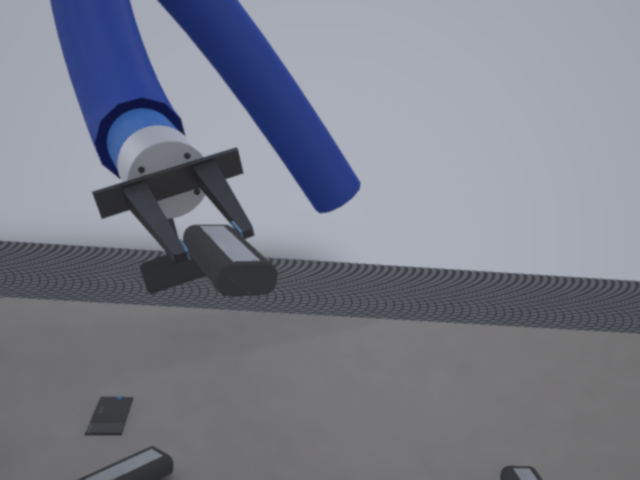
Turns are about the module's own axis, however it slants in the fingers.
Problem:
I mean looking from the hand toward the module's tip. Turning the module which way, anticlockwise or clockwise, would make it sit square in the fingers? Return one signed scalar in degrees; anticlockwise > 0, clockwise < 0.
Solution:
-19

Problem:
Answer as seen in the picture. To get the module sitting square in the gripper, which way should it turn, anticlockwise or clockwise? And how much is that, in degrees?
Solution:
Anticlockwise, 19°

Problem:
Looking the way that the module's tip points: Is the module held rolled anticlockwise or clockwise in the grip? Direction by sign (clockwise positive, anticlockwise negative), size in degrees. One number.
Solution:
-19
